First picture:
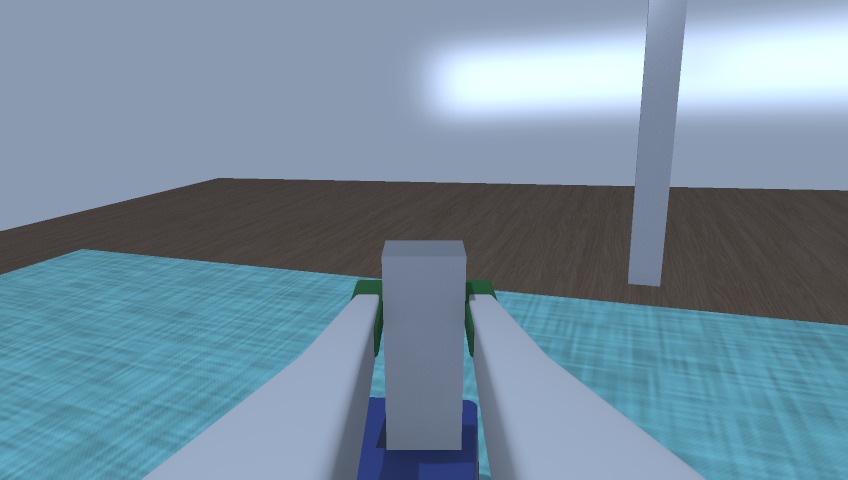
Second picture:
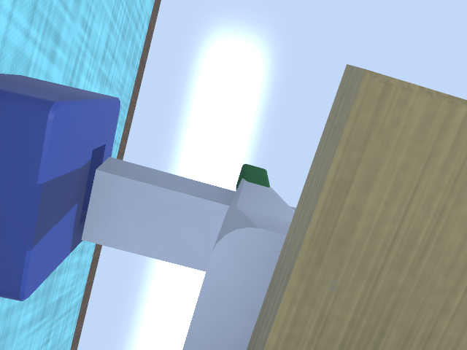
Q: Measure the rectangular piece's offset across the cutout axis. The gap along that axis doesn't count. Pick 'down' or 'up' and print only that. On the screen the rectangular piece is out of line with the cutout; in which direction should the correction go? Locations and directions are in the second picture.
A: up
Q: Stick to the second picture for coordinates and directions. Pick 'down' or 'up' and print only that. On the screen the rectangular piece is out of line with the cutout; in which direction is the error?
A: down
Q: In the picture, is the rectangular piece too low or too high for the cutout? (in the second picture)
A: It's too low in the picture.
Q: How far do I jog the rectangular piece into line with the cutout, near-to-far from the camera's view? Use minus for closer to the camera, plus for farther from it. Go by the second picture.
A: +2.1 mm
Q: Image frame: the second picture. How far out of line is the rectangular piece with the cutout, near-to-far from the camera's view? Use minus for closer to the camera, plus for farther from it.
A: -2.1 mm
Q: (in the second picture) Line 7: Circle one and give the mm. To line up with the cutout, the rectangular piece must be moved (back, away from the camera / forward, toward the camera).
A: Back, away from the camera, 2.1 mm
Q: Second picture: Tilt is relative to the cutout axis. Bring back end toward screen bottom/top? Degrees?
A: Toward screen top, 3°
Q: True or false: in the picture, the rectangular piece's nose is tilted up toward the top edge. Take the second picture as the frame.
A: True
